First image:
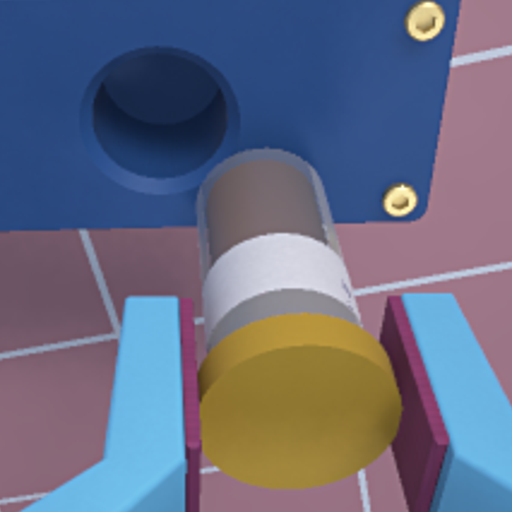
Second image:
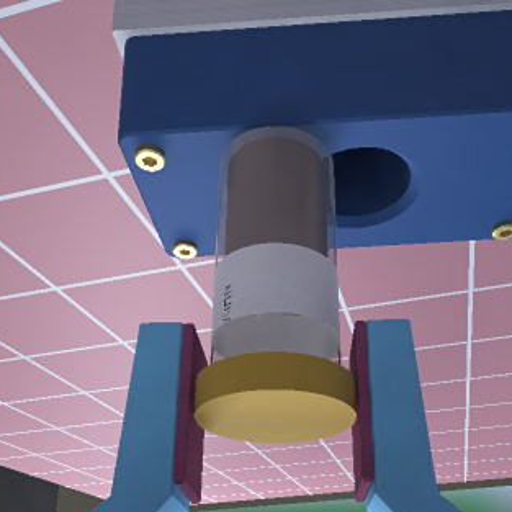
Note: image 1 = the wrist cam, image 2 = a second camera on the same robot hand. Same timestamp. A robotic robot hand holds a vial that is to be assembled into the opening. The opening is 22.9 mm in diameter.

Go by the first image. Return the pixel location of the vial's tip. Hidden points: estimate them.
[259, 202]

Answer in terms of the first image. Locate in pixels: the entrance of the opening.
[159, 124]

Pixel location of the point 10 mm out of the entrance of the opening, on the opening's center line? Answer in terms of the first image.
[158, 153]

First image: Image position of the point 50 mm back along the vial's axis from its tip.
[296, 410]

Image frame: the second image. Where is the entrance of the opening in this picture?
[358, 191]

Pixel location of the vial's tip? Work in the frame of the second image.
[276, 165]

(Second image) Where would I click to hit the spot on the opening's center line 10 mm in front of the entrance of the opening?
[362, 230]

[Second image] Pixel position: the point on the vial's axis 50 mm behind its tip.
[275, 406]

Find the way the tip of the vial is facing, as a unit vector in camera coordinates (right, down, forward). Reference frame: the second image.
[-0.01, -0.93, 0.37]

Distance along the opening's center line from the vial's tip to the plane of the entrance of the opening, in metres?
0.0033 m

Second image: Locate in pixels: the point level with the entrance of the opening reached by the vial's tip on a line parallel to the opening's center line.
[276, 152]

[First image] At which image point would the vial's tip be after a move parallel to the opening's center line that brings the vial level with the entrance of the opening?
[258, 192]

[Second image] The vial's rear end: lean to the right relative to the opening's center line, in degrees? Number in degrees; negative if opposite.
-2

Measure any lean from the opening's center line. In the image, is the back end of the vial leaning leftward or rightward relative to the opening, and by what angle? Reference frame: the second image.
Leftward, 2°

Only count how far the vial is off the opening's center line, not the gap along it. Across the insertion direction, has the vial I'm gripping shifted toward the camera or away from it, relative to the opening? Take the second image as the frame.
It has shifted toward the camera.

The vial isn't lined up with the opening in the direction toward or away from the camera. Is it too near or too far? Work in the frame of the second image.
Too near

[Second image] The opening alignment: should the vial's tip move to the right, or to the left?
right

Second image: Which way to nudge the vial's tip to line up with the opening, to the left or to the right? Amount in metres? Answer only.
right, 0.0164 m

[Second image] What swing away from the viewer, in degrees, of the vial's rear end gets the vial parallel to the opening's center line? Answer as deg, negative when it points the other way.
+1
